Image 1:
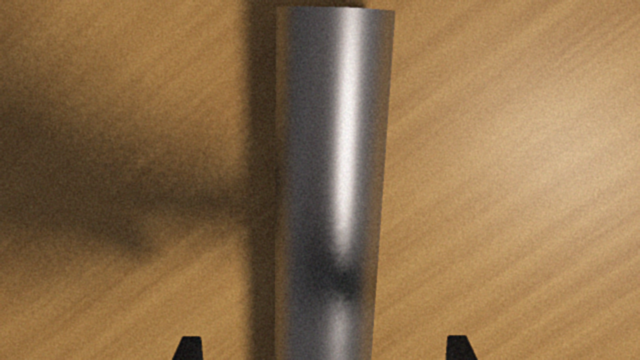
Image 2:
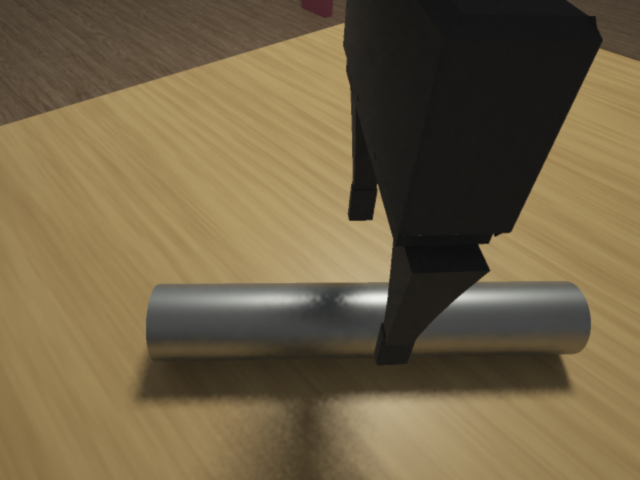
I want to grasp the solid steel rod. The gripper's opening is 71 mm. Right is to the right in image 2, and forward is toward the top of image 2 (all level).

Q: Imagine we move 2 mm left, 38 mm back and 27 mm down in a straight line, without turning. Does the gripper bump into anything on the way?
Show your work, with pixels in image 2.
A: Path of the gripper's tip: (373, 277) to (368, 391)
Height above the table: 49 mm to 22 mm
After 31 mm, a finger hits the solid steel rod at (347, 284).
Answer: Yes
